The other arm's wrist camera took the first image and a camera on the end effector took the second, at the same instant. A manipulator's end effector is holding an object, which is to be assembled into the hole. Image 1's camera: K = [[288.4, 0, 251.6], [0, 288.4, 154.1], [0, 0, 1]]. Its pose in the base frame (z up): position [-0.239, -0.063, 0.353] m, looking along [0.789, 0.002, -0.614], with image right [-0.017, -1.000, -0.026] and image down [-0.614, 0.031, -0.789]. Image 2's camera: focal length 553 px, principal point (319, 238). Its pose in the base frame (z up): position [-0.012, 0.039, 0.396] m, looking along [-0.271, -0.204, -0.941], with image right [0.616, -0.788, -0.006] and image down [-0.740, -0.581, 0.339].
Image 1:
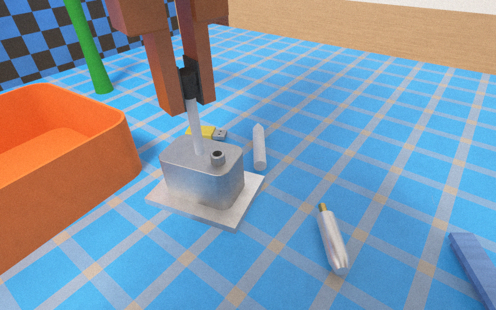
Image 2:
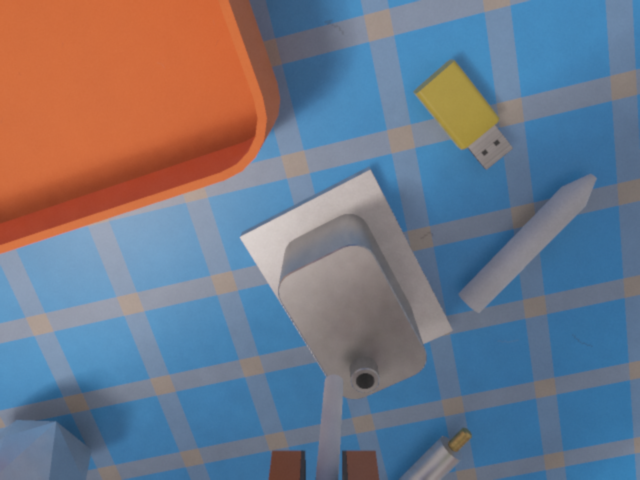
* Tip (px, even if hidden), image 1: (200, 152)
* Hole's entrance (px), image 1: (217, 153)
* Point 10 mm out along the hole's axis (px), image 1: (215, 141)
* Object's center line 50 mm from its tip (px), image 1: (187, 84)
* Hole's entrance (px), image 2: (365, 381)
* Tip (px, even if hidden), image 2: (334, 380)
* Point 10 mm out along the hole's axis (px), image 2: (367, 399)
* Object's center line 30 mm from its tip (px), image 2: (328, 453)
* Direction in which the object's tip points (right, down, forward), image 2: [0.07, -0.45, 0.89]
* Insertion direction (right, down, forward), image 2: [0.01, -0.34, 0.94]
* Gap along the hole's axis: 4.1 mm
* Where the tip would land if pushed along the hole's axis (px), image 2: (333, 373)
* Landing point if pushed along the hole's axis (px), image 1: (201, 158)
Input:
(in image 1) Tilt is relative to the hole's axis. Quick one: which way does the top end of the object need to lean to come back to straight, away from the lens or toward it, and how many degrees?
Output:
Away from the lens, 8°
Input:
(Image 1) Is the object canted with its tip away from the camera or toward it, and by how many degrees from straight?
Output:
Tip away from the camera, 8°
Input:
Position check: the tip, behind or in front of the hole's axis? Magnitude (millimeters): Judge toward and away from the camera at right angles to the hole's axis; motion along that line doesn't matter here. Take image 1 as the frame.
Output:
In front, 2.2 mm
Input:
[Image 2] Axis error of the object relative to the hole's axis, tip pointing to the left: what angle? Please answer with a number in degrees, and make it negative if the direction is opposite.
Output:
-4
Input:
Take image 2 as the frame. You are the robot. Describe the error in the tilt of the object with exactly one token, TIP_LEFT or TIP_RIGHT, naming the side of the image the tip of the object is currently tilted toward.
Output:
TIP_RIGHT
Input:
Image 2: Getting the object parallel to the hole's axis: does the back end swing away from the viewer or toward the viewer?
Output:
Toward
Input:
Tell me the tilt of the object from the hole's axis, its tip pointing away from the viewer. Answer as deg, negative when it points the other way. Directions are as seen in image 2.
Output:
-7
